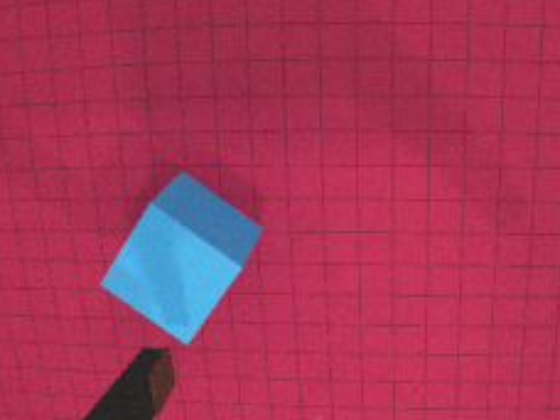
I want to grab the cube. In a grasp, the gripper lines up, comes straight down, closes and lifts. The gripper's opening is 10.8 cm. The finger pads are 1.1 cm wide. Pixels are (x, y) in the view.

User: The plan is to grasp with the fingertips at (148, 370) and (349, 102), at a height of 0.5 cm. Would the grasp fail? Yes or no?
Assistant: No
